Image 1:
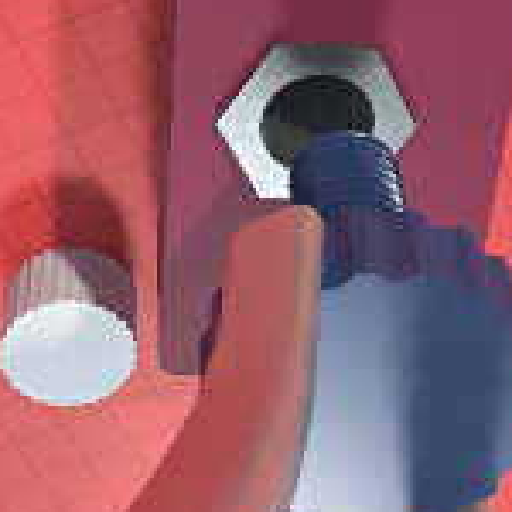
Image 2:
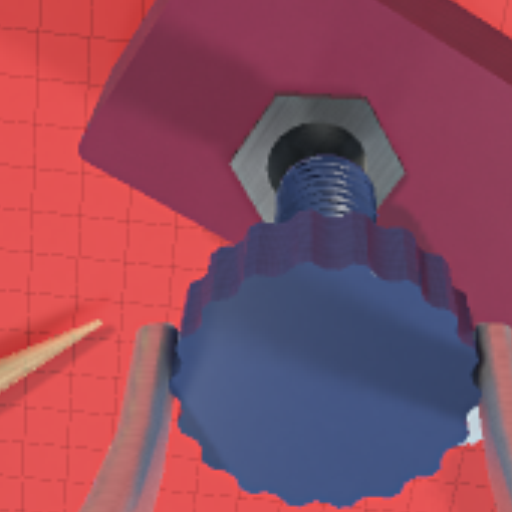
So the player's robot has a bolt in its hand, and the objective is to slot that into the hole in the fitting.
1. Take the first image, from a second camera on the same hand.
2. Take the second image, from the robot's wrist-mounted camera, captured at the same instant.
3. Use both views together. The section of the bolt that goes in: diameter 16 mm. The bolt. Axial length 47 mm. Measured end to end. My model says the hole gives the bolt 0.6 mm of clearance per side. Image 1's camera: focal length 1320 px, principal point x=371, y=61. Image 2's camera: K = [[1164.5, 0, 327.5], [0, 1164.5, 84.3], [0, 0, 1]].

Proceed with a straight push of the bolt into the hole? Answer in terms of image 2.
Not yet. Swing the bolt's tail end 3° to the near side, pivoting on its tip. Move the bolt 1.3 mm left and 1.6 mm to the far side. Then guide it straight in.

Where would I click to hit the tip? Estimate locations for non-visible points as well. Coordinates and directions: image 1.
x=343, y=174

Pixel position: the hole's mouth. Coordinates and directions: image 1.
x=317, y=125

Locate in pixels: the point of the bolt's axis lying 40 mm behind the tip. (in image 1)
x=370, y=371

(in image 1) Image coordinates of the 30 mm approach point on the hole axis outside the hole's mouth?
x=345, y=243

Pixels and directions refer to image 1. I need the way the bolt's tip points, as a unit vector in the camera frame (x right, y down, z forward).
[-0.10, -0.48, 0.87]

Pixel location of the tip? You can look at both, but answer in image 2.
x=326, y=195

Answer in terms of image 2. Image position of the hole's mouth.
x=317, y=168

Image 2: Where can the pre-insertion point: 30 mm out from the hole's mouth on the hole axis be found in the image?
x=318, y=259

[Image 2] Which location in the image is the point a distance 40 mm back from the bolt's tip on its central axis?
x=325, y=357

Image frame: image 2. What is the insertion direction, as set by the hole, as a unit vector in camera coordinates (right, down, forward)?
[-0.01, -0.38, 0.93]

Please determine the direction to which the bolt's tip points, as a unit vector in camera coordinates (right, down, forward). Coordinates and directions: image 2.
[0.00, -0.43, 0.90]

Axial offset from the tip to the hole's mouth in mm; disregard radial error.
13.2 mm

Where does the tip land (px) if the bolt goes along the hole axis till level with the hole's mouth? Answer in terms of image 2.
x=325, y=159

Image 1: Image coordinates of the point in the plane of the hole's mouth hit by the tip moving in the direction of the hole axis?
x=331, y=127

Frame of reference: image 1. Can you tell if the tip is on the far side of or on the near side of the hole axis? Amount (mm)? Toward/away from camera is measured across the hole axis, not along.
far side, 0.8 mm

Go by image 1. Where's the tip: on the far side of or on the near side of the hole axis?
far side
